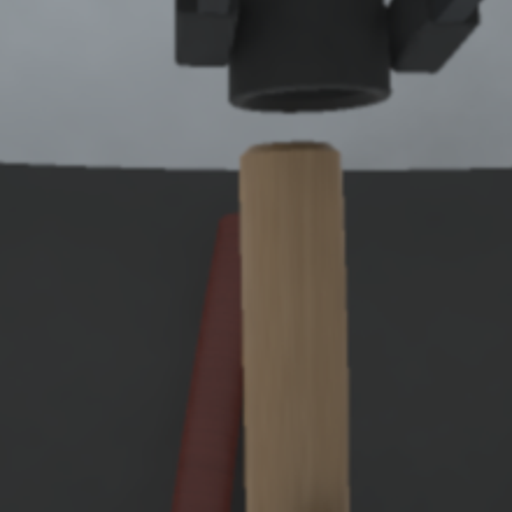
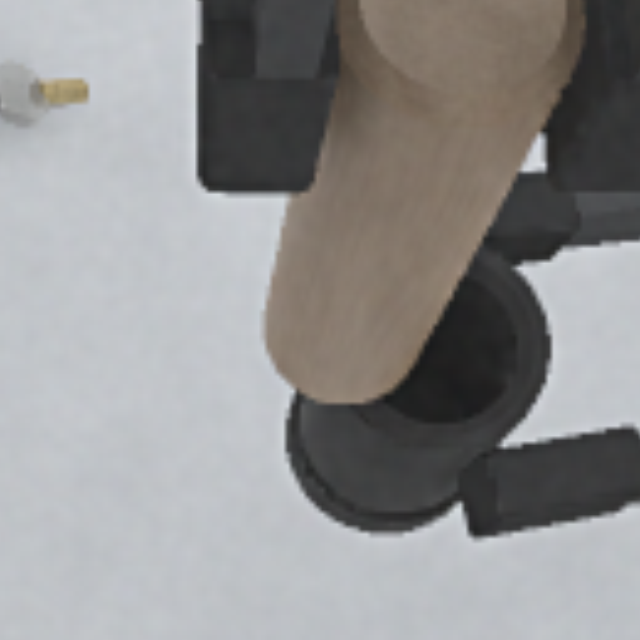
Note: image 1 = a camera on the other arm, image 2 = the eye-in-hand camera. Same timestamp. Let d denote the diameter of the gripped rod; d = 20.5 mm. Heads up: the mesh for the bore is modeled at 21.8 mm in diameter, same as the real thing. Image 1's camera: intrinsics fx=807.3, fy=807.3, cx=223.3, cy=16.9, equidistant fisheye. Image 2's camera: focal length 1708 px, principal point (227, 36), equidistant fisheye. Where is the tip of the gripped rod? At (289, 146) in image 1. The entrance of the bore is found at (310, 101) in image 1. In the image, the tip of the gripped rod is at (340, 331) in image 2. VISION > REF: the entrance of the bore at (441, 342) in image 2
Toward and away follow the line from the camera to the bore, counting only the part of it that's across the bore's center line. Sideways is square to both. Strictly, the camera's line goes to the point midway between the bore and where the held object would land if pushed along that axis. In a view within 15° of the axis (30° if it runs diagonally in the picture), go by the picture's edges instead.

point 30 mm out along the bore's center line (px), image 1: (315, 263)
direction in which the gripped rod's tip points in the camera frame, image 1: [-0.02, -0.96, 0.27]
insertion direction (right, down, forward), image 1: [-0.02, -0.96, 0.27]
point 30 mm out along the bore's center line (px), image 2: (480, 274)
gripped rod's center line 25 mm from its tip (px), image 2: (362, 273)
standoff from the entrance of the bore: 7 mm
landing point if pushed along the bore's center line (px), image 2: (335, 345)
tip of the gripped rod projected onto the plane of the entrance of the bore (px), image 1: (288, 113)
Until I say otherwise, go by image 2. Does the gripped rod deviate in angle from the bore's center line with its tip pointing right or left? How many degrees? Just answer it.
0°
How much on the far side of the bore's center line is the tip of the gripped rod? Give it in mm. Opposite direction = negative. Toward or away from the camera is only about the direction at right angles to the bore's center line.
-7
